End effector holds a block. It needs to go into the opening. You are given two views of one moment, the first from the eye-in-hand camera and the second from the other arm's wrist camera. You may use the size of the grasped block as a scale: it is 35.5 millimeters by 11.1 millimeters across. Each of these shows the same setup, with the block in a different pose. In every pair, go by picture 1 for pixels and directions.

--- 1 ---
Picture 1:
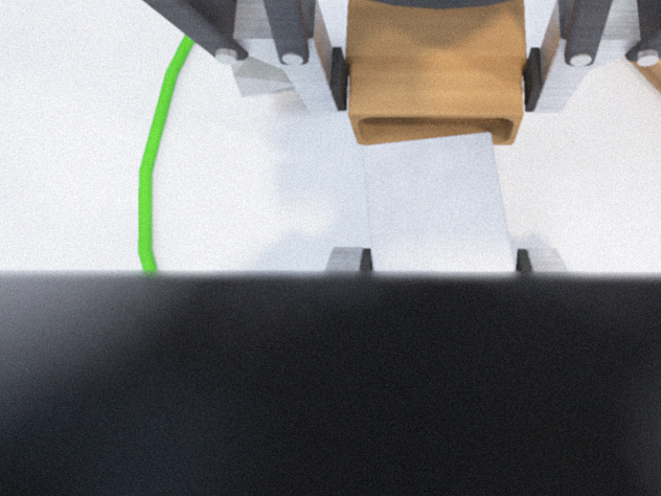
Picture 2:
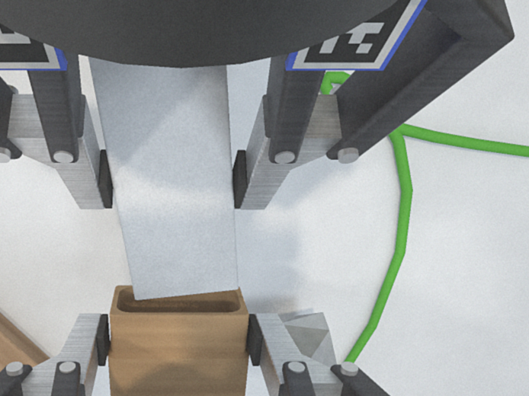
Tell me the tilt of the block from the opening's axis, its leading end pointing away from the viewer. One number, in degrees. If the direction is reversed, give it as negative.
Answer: 4

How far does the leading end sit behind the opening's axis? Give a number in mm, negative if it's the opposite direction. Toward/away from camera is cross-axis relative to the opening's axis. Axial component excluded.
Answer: 0

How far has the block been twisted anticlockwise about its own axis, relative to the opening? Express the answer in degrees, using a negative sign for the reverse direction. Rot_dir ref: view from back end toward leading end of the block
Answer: -1
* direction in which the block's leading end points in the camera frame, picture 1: [-0.13, -0.93, 0.34]

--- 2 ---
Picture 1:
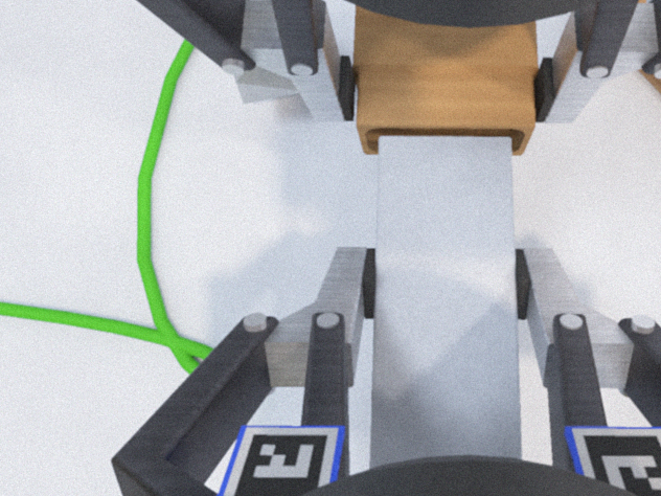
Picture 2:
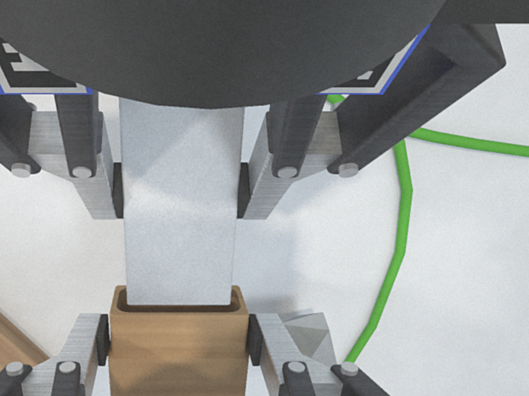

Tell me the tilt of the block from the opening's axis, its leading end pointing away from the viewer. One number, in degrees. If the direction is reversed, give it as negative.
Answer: 0

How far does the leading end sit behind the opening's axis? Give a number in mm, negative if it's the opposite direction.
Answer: 0

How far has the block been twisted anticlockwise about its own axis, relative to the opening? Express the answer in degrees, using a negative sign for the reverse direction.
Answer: 0
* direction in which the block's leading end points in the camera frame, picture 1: [0.00, -0.96, 0.27]

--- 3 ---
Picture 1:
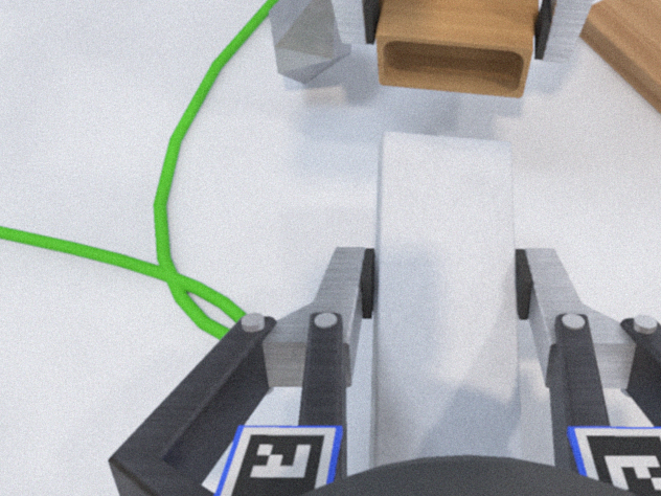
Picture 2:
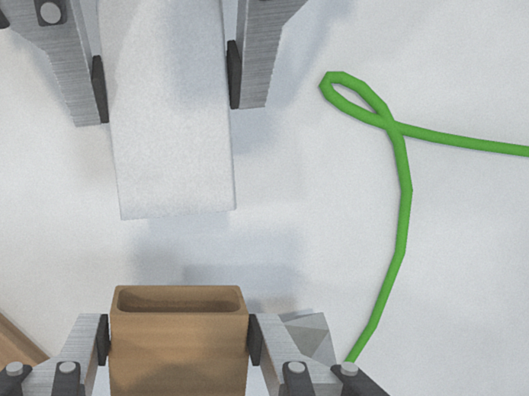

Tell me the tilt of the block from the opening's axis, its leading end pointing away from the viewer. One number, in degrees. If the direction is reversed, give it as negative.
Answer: -15

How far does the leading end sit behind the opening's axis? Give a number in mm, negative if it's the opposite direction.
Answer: -4

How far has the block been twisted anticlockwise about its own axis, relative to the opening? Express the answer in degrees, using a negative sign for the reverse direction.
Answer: -12
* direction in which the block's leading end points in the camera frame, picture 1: [0.00, -0.96, 0.27]

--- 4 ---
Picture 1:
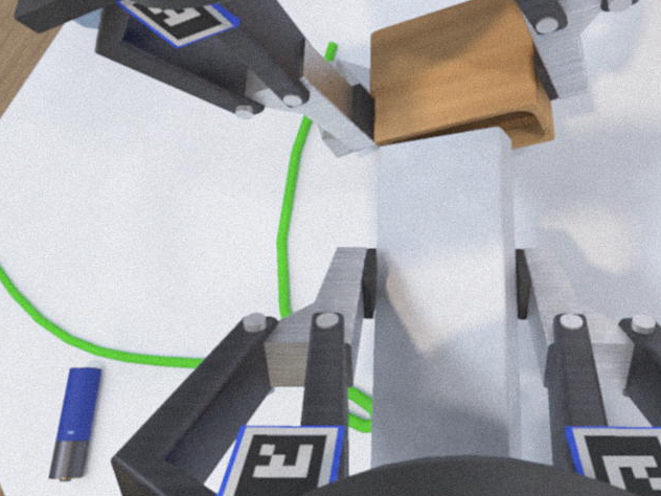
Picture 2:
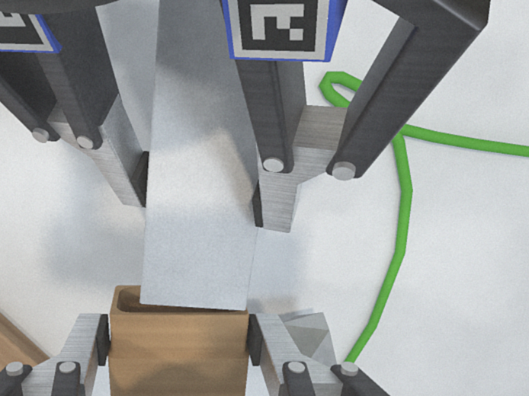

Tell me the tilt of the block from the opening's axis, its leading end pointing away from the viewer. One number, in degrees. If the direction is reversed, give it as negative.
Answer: -7

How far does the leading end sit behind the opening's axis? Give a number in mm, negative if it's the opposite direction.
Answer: -3

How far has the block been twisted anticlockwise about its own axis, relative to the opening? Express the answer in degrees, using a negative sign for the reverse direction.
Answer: 1
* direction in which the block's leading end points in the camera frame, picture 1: [0.00, -0.96, 0.27]

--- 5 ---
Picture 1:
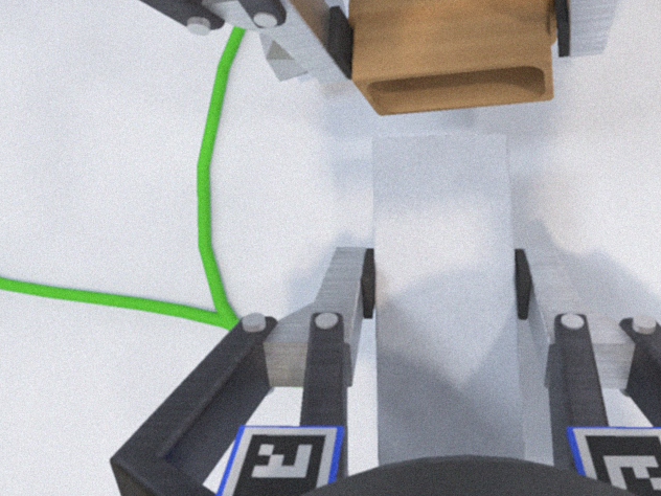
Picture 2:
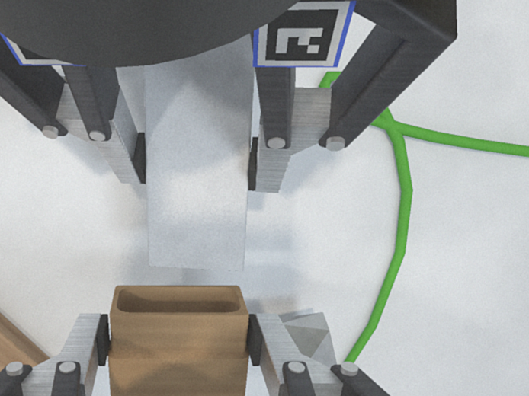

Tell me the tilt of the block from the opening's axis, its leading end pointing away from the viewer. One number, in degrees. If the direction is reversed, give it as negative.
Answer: -6

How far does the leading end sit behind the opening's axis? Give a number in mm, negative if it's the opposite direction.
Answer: 16

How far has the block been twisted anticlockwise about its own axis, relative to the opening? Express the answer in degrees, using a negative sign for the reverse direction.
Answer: -11
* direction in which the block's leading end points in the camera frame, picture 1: [-0.03, -0.99, 0.16]
